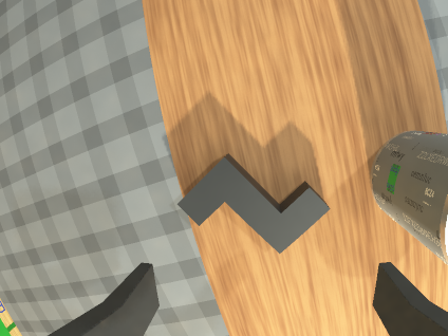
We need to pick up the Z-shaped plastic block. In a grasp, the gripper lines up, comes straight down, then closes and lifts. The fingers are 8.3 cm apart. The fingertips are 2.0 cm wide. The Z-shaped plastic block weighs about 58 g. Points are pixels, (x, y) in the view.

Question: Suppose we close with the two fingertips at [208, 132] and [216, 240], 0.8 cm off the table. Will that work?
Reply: Yes.
